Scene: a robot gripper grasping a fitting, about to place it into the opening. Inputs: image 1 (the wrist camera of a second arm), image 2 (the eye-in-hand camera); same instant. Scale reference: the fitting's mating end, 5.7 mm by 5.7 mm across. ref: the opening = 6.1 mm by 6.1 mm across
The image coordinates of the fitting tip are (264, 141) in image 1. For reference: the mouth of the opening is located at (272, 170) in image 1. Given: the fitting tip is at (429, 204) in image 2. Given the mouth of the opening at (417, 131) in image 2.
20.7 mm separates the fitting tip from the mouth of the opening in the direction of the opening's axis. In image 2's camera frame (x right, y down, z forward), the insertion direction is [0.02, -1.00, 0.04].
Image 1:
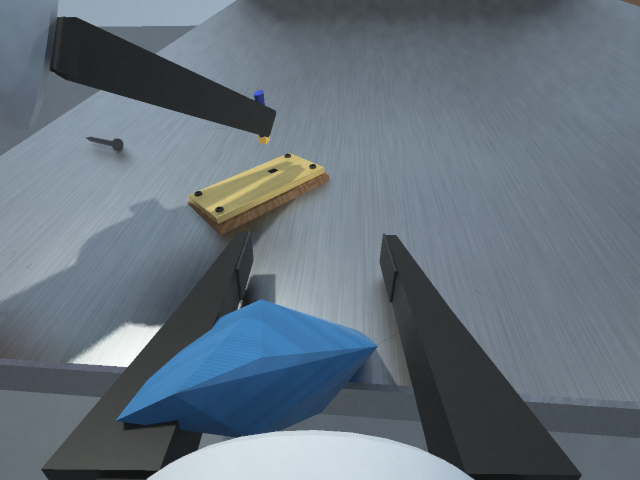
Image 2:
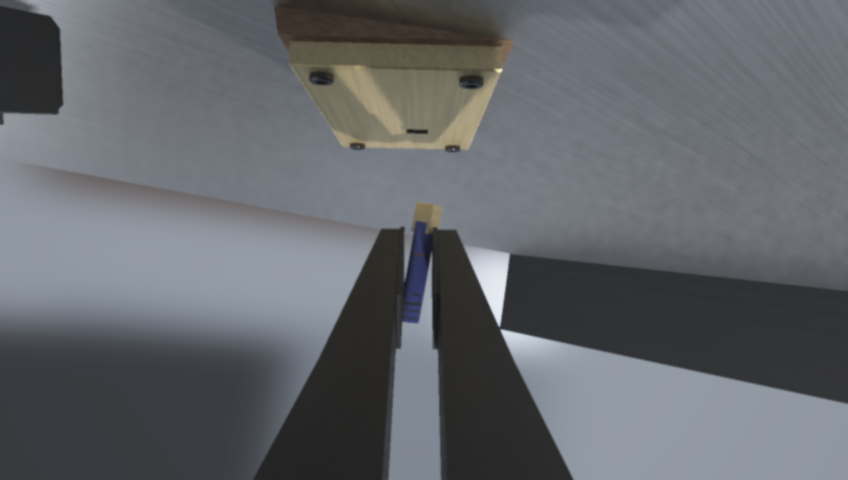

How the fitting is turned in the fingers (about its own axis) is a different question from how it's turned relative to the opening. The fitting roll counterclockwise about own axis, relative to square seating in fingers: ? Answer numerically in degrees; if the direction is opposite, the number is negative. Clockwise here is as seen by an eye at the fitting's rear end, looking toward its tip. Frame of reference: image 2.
28.7
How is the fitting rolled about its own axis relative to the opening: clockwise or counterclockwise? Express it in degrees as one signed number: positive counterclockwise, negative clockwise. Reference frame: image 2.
28.5
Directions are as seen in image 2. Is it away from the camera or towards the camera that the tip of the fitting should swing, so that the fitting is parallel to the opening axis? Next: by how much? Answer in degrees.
towards, 0.1°
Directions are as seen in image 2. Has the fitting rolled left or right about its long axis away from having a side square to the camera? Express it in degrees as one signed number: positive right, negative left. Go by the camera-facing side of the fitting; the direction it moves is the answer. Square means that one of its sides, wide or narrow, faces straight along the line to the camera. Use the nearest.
-28.7
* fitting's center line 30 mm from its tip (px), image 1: (259, 98)
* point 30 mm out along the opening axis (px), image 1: (264, 129)
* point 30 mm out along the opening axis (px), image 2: (414, 236)
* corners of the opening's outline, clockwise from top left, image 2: (406, 129), (428, 129), (427, 134), (406, 133)
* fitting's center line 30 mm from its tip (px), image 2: (410, 309)
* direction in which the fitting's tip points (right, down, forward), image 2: [0.18, -0.98, 0.04]
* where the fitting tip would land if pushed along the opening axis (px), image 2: (431, 132)
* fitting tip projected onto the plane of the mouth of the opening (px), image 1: (269, 169)
